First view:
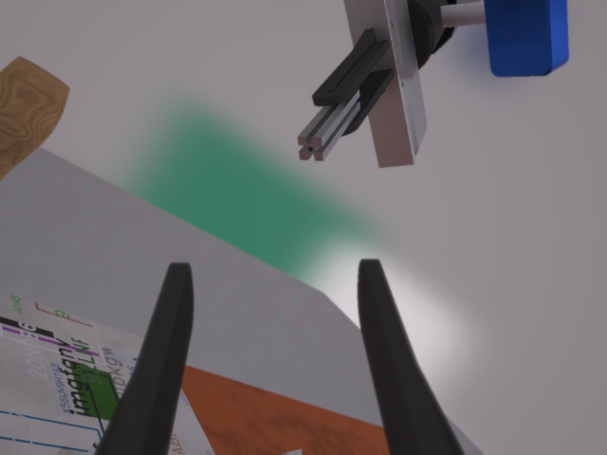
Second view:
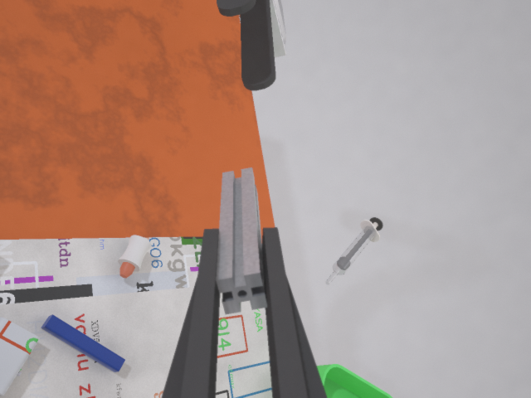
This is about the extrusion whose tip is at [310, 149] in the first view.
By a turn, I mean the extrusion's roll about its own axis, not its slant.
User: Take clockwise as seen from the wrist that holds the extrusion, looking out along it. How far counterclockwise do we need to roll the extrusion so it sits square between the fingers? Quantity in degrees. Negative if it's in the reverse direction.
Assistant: -10.3

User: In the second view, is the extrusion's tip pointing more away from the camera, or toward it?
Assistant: away
